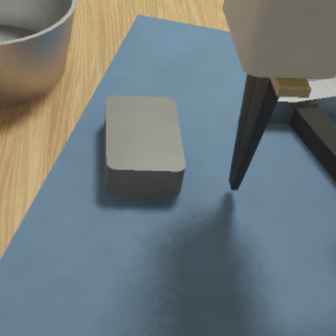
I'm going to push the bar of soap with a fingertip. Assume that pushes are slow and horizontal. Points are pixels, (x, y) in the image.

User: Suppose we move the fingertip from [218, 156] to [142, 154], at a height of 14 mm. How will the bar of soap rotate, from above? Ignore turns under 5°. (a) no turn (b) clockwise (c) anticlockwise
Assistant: b

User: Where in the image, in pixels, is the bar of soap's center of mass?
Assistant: [141, 143]

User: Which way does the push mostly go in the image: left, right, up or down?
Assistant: left
